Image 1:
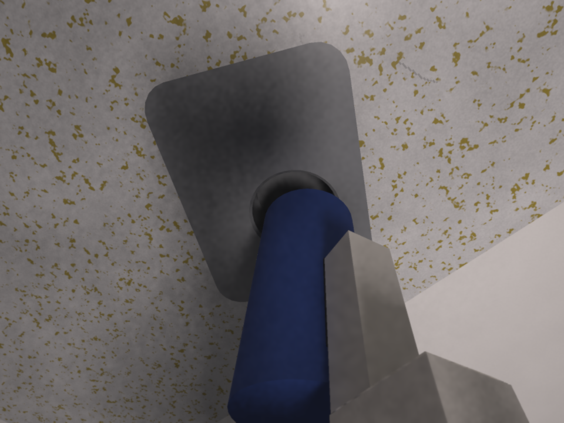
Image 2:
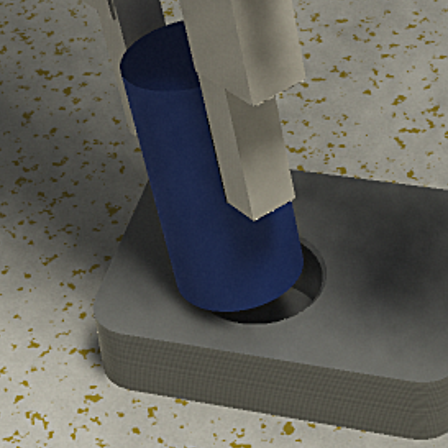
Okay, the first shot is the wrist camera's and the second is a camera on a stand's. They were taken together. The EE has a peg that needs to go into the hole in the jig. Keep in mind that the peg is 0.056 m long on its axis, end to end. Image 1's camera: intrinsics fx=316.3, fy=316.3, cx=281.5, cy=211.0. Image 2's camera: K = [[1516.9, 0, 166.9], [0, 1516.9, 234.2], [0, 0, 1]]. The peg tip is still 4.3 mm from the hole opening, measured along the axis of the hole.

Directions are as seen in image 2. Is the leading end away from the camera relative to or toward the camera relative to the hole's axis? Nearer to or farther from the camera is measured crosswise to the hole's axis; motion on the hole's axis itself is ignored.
Toward

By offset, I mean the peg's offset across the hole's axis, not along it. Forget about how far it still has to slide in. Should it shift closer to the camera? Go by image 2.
No

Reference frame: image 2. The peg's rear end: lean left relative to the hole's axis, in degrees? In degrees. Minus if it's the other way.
7

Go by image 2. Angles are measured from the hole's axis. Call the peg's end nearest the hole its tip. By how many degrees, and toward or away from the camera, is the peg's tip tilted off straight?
7 degrees, toward the camera.

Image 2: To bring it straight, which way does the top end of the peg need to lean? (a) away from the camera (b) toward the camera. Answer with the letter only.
b

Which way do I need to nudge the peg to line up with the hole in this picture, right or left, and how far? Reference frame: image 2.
Right, 4.0 mm

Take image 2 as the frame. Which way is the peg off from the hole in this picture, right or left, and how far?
Left, 4.0 mm
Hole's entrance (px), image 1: [294, 213]
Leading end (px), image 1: [307, 225]
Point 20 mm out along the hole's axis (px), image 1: [295, 246]
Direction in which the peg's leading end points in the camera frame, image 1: [0.08, -0.60, 0.80]
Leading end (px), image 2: [239, 269]
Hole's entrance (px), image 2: [257, 274]
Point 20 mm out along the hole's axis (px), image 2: [253, 209]
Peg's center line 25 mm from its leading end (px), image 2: [218, 178]
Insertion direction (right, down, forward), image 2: [0.09, 0.72, 0.69]
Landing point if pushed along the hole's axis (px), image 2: [240, 283]
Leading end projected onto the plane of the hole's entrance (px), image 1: [307, 219]
